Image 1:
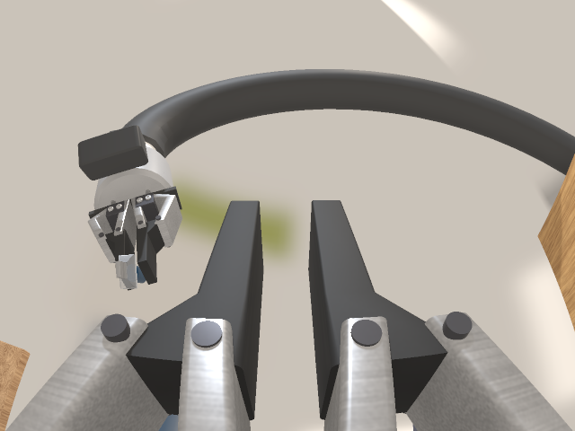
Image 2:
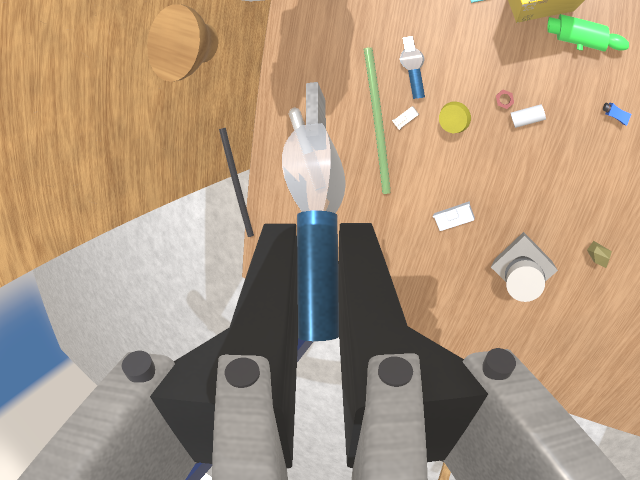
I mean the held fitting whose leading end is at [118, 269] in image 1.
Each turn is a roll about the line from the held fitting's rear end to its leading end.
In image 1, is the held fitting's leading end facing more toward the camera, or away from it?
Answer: Toward
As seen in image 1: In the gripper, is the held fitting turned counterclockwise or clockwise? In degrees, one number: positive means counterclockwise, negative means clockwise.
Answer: -12
